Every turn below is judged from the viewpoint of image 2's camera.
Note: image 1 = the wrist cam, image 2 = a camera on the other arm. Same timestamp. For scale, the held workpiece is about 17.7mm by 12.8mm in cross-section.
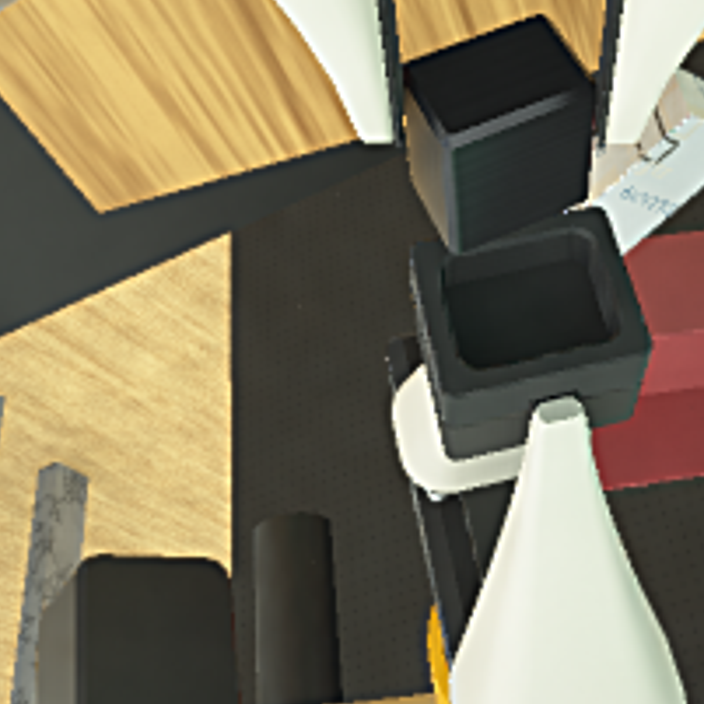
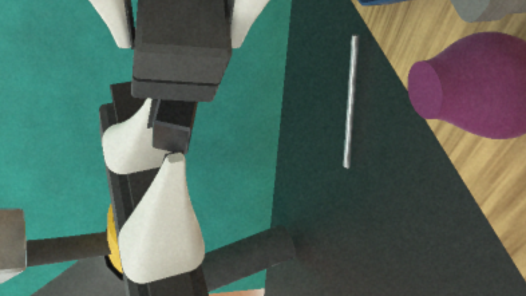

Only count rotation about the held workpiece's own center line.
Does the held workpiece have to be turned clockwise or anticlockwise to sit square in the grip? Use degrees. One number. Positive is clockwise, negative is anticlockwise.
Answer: -26.2
